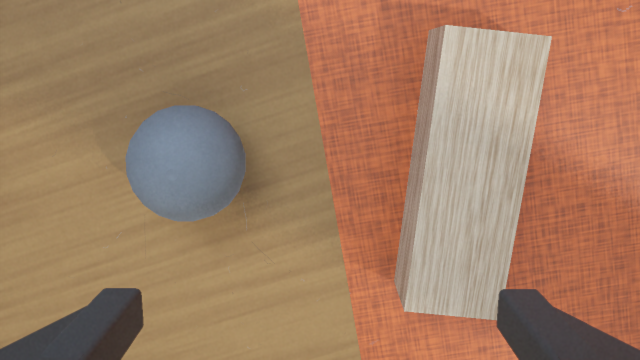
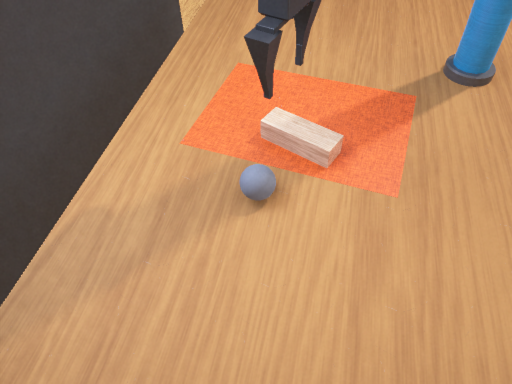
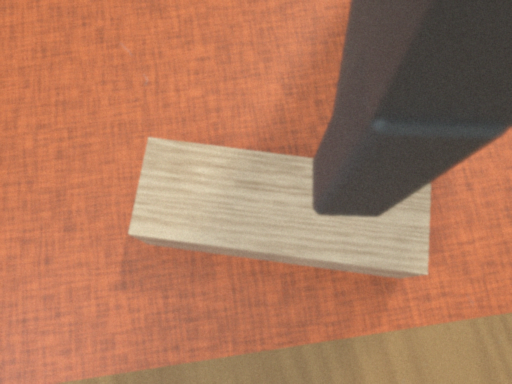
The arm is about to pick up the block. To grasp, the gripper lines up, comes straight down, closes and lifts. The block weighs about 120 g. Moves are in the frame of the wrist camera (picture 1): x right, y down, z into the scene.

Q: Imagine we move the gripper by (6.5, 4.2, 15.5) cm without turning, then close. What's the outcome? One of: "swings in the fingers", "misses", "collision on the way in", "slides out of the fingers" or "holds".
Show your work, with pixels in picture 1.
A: Open fingertips: (377, 320) and (526, 321)
Their height above the table: 1.9 cm
Way in: clear.
Between the pads: nothing. They close 0.5 cm to the side of it.
Answer: misses

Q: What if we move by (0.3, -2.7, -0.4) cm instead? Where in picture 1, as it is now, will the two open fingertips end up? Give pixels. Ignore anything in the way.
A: (153, 178) and (518, 178)
